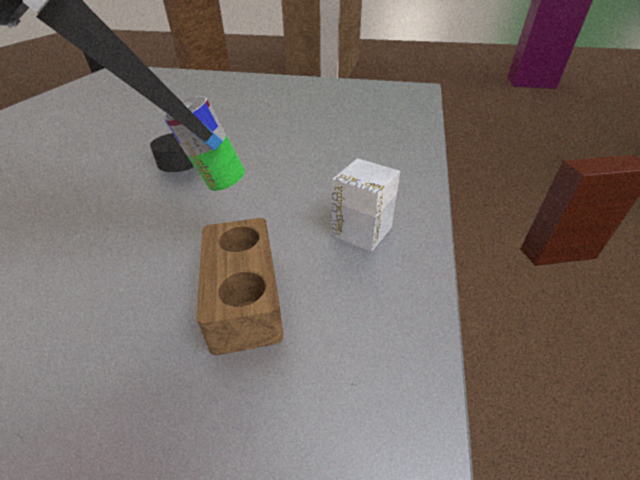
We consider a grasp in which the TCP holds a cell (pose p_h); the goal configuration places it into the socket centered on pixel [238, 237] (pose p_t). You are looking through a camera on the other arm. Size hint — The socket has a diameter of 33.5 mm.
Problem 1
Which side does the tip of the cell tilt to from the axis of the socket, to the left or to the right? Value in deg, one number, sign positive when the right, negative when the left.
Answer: 17
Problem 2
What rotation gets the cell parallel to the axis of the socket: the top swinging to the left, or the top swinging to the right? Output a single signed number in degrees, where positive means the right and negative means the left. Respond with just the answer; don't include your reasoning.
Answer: 17
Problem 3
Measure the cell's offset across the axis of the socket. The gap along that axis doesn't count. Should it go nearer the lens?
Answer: Yes
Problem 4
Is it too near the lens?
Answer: No
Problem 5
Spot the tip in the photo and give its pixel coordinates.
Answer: (226, 178)
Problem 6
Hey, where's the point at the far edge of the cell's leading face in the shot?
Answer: (224, 169)
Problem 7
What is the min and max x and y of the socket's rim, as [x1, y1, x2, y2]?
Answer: [218, 225, 258, 251]
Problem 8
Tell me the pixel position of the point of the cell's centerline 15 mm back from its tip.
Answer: (217, 162)
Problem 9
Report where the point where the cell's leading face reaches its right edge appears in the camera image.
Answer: (245, 169)
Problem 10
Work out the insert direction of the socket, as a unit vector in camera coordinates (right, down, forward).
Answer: [0.01, 0.76, 0.65]
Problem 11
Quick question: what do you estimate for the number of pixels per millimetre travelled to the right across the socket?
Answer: 1.2
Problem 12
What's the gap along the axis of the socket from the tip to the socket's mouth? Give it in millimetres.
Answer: 43.6 mm
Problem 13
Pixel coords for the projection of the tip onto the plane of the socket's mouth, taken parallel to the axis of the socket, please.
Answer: (235, 221)
